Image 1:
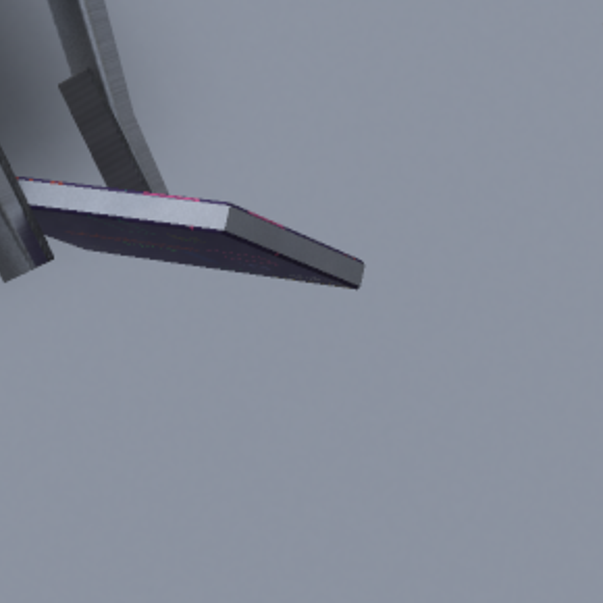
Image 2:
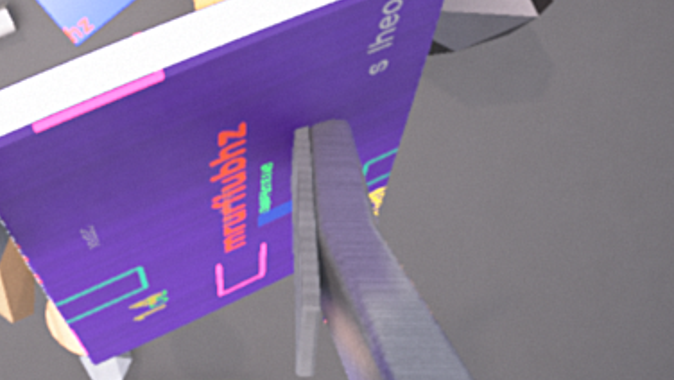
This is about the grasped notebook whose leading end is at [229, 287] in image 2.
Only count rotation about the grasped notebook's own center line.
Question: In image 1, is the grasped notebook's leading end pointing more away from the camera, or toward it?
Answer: toward

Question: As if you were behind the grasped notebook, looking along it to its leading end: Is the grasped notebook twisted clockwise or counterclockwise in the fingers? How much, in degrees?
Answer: 29° counterclockwise

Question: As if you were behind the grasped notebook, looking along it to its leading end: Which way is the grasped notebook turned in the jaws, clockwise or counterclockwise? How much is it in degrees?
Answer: 29° counterclockwise

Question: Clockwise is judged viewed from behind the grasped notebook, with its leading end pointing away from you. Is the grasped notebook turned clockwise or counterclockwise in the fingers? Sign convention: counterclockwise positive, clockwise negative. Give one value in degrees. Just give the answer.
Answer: +29
